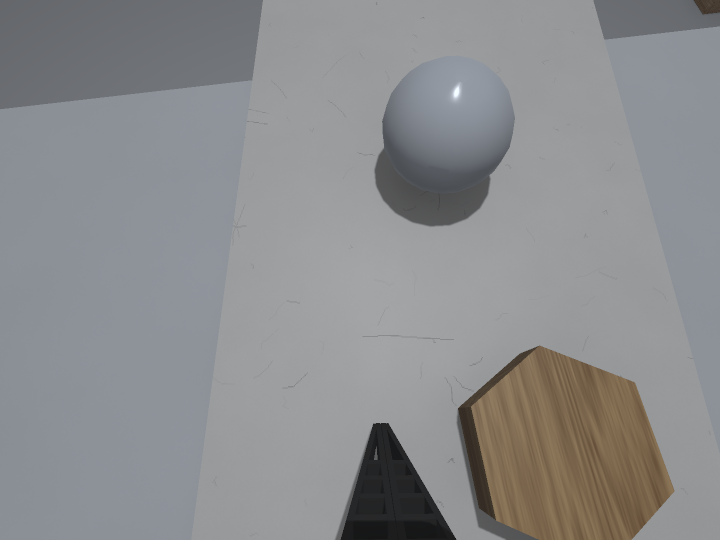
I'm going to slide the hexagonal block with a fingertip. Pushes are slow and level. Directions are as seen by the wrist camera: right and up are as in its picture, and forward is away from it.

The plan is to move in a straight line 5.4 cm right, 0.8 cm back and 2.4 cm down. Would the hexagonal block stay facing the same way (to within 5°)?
No.
